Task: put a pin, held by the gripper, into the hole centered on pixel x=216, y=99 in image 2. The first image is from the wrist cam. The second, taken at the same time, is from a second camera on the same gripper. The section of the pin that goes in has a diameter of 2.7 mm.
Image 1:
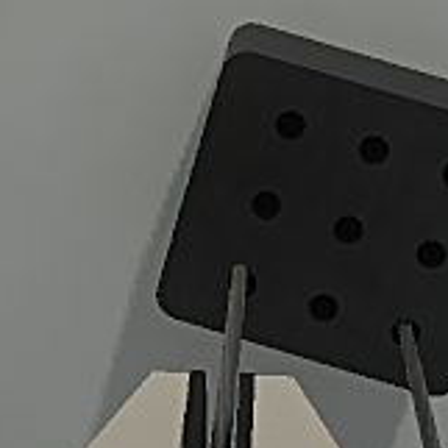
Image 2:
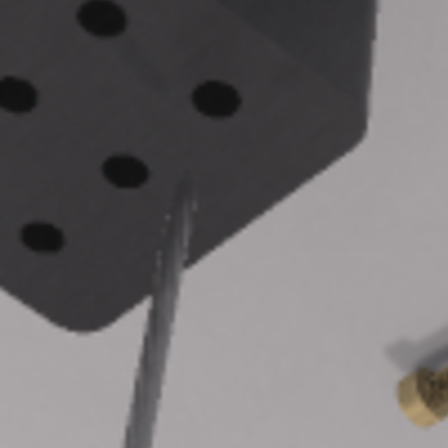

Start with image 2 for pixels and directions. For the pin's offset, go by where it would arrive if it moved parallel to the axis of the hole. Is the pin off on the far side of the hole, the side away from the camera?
Yes
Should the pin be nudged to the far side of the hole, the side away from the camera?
No
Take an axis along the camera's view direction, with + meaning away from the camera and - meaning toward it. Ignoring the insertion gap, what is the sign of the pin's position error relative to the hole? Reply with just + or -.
+
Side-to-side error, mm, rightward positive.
-1.6 mm
